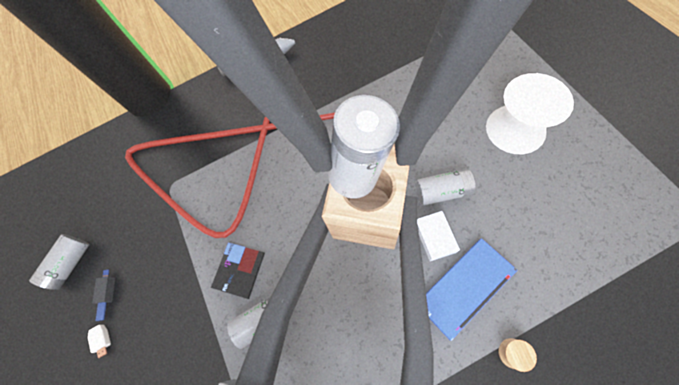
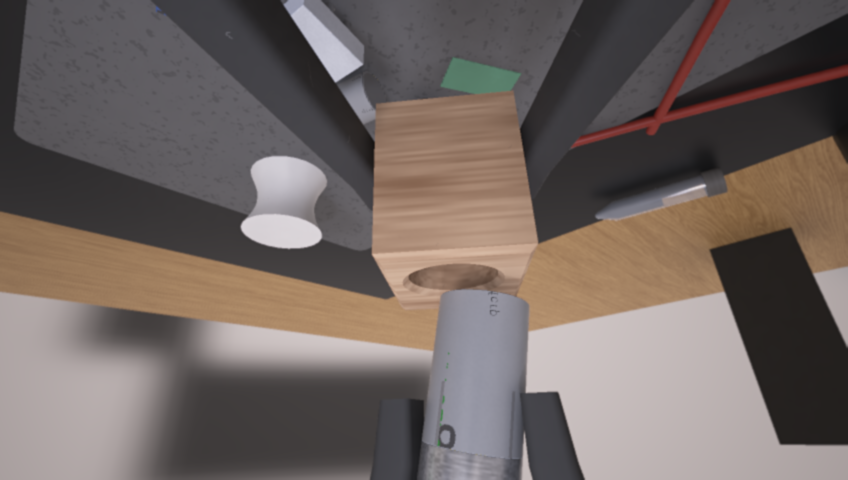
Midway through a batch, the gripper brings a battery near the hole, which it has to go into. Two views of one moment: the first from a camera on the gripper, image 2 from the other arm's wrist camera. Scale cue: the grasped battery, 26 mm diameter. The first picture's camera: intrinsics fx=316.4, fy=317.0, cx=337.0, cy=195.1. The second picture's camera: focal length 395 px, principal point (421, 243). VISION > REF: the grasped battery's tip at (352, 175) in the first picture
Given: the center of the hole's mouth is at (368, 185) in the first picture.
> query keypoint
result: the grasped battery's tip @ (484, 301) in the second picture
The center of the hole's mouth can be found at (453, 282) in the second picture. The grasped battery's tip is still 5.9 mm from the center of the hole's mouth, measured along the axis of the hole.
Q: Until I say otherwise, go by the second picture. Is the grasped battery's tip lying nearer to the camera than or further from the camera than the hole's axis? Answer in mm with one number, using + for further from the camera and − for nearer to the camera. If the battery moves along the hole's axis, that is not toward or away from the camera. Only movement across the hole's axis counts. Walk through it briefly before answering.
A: The second picture: tip at (484, 301), hole at (453, 282)
The first picture: tip at (352, 175), hole at (368, 185)
Let g be the gap along the axis, d the offset away from the second picture's camera, and s the offset to the right in the second picture
s ≈ 8.6 mm
In the second picture it looks 6.1 mm out along the axis: 0.95 g + 0.32 d - 0.01 s = 6.1
In the first picture it looks 5.6 mm out along the axis: 0.39 g + 0.91 d + 0.17 s = 5.6
Solving: g = 5.8 mm, d = 2.1 mm
Final answer: 2.1
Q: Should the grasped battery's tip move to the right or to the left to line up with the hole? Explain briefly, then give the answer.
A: Tip at (484, 301), hole at (453, 282)
Gap along the axis ≈ 5.9 mm
Pushed straight in, it lands at (482, 282)
Its miss has a component of 28.7 px to the right
Scale that way ≈ 3.36 px/mm
Offset = 28.7 / 3.36 = 8.5 mm
Final answer: Left
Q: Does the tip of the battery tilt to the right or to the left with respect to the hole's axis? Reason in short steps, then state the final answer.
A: Tip at (484, 301)
30 mm back along its center line: (474, 410)
If it were straight, that would be at (494, 411)
The difference has a component of 19.8 px to the left
At about 3.8 px/mm, that's 19.8 / 3.8 = 5.2 mm
Its rear end leans asin(5.2 / 30) = 10° that way, so its tip points to the right
Final answer: Right
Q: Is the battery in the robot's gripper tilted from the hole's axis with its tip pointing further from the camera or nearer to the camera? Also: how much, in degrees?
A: Nearer, 1°
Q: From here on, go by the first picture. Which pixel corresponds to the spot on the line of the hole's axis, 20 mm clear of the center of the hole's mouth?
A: (367, 169)
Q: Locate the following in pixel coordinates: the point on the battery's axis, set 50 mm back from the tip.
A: (367, 122)
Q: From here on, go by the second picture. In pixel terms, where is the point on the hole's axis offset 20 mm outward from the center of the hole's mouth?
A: (457, 350)
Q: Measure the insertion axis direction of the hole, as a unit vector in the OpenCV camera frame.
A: [-0.03, -0.91, 0.41]
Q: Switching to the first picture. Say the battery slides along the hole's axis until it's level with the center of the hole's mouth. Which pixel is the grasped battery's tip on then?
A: (353, 180)
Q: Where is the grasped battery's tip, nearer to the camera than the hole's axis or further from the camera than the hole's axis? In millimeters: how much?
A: Further, 4.1 mm
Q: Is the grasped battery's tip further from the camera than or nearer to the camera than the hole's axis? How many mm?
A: Further, 4.1 mm
